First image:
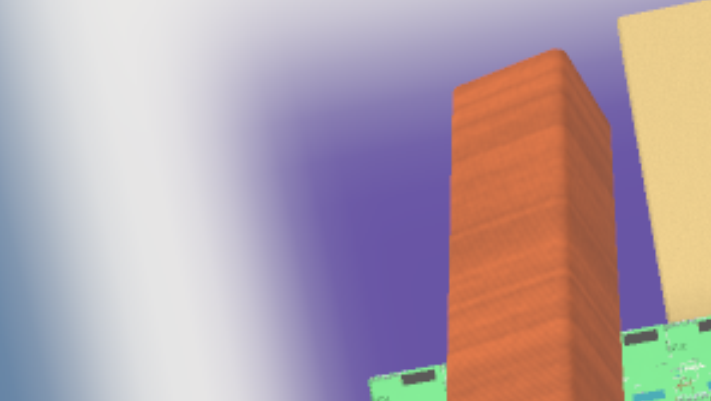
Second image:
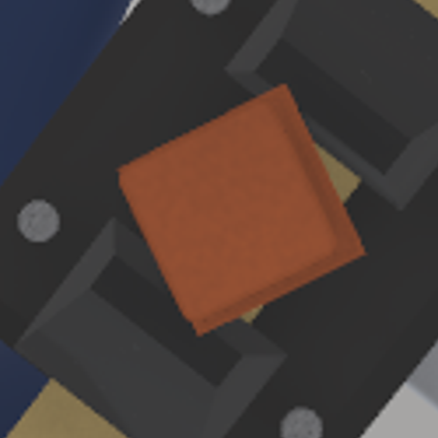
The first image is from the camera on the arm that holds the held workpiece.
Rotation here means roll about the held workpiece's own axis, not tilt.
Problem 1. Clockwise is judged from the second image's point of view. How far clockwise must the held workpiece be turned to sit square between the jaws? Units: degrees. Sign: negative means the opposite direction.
-26

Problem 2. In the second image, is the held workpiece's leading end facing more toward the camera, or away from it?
toward

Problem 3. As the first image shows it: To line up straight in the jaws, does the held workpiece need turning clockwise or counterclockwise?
clockwise
